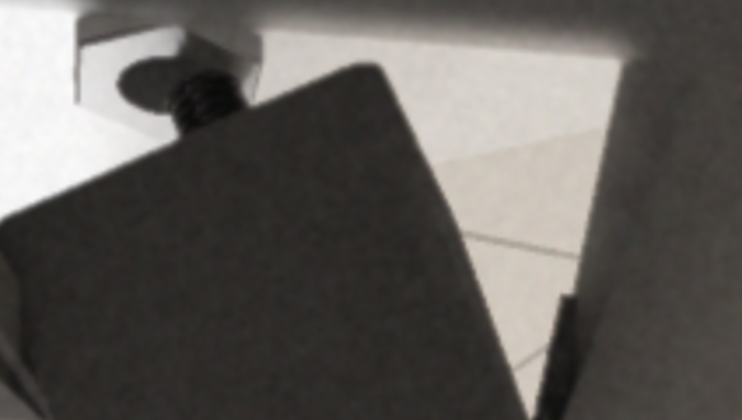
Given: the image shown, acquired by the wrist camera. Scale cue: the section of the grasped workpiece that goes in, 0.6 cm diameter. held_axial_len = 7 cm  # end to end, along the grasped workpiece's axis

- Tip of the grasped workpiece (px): (204, 93)
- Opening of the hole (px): (168, 86)
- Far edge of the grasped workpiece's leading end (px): (205, 116)
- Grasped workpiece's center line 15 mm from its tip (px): (264, 267)
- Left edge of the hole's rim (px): (116, 86)
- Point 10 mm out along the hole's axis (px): (175, 206)
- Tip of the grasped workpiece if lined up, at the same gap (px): (168, 95)
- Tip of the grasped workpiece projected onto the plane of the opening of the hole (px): (203, 84)
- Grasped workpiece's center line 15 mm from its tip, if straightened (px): (216, 275)

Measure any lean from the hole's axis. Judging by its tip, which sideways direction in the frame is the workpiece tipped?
Left

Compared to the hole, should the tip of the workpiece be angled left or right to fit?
Right.
